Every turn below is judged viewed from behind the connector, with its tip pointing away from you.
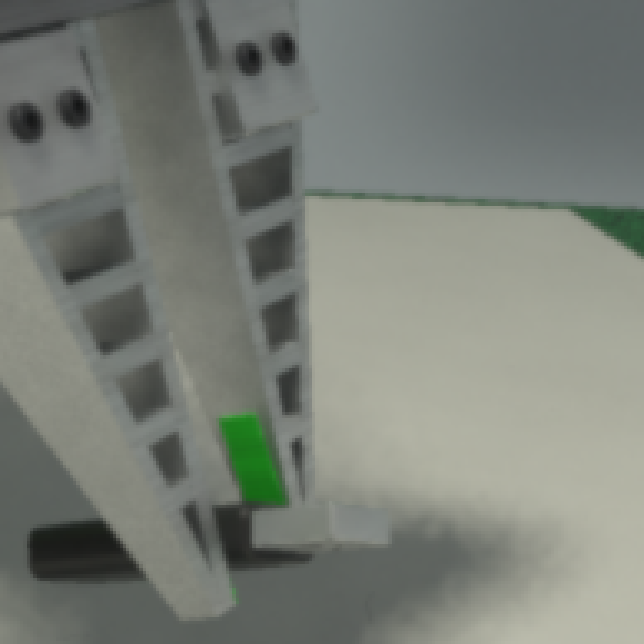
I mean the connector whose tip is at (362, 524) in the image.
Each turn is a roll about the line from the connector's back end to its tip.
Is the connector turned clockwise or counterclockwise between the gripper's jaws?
counterclockwise
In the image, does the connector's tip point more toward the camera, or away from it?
toward
